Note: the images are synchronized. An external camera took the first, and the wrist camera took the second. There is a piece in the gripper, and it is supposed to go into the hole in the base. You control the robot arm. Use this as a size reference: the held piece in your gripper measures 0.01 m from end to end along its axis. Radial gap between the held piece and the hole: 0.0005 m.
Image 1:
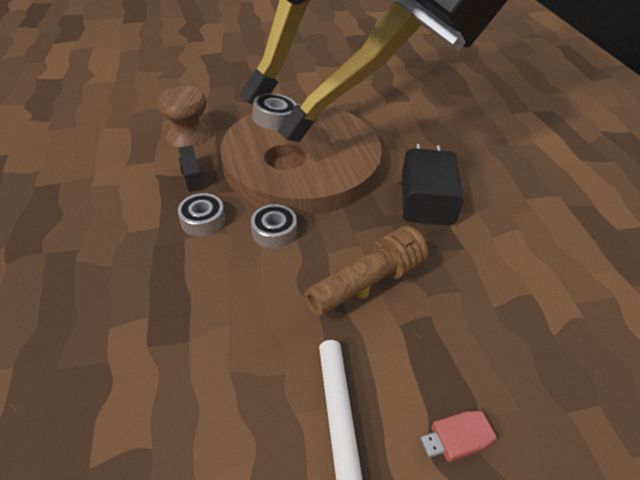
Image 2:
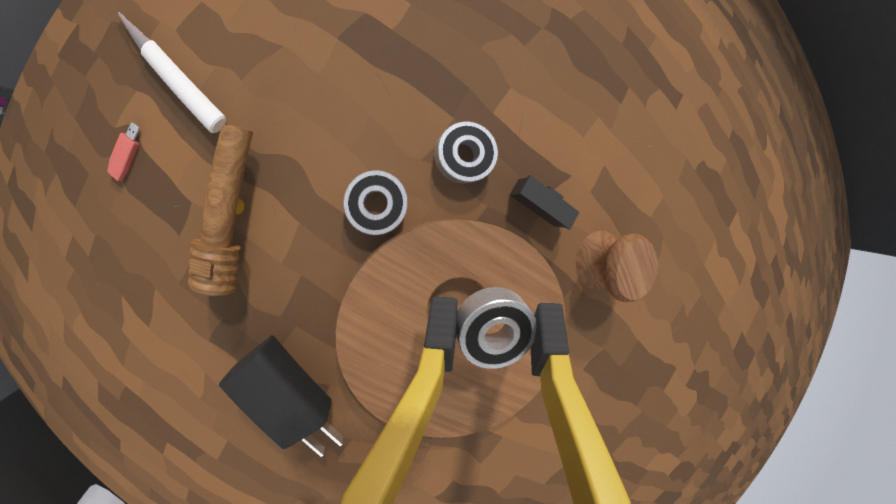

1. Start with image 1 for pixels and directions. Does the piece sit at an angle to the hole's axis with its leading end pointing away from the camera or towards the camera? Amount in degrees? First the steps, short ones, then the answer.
If it were straight, the piece would be seen about 58° from end-on
It's seen about 62° from end-on
Its rear end leans 62 - 58 = 4° away from the camera, so its leading end points towards the camera
=> 4° towards

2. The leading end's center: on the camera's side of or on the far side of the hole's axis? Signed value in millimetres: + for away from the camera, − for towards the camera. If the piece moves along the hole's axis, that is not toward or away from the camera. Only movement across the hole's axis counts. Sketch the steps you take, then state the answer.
Image 1: leading end at [273, 119], hole at [285, 156]
Image 2: leading end at [491, 321], hole at [459, 309]
Let g be the gap along the axis, d the offset away from image 1's camera, and s the offset to the right in image 1
s ≈ -5.9 mm
In image 1 it looks 21.2 mm out along the axis: 0.8 g + 0.6 d + 0.01 s = 21.2
In image 2 it looks 9.7 mm out along the axis: 0.37 g + 0.91 d + 0.15 s = 9.7
Solving: g = 25.7 mm, d = 1.2 mm
=> 1.2

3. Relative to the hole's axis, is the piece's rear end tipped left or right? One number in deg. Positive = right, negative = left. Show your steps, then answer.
Leading end at [273, 119]
10 mm back along its center line: [275, 103]
If it were straight, that would be at [272, 103]
The difference has a component of 2.9 px right
At about 1.78 px/mm, that's 2.9 / 1.78 = 1.6 mm
Its rear end leans asin(1.6 / 10) = 9° that way, so its leading end points left
=> 9
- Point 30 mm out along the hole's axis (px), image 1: [283, 113]
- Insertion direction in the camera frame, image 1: [-0.02, 0.69, 0.72]
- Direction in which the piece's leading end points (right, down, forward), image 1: [-0.18, 0.73, 0.65]
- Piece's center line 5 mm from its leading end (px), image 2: [495, 328]
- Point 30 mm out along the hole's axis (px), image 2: [480, 337]
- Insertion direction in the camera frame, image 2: [-0.20, -0.13, 0.97]
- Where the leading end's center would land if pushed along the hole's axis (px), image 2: [471, 300]
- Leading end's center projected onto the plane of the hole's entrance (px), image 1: [275, 155]

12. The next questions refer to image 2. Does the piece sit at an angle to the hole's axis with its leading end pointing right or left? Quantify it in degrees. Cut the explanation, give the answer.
4° right

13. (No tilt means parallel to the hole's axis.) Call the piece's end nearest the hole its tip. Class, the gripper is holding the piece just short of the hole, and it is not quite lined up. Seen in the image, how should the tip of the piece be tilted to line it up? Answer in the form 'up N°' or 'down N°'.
down 9°

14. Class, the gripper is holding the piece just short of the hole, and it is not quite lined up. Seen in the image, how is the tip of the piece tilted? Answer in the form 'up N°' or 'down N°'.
up 9°
